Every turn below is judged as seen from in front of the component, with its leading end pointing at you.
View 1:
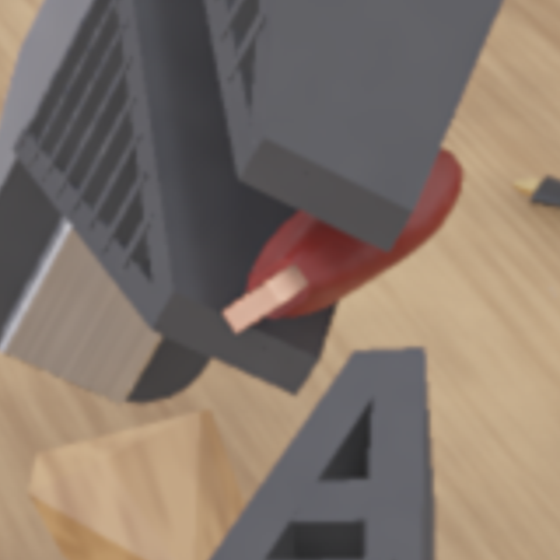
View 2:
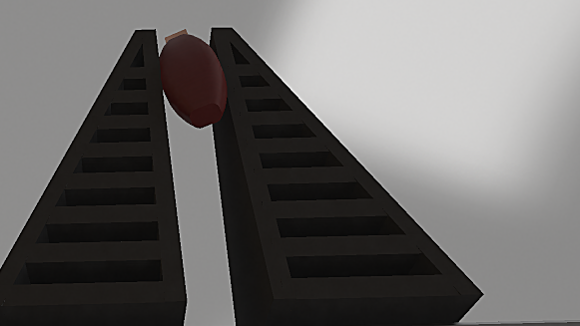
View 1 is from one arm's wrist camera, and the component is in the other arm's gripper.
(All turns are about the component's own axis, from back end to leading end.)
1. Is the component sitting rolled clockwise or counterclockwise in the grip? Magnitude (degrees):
Clockwise, 22°
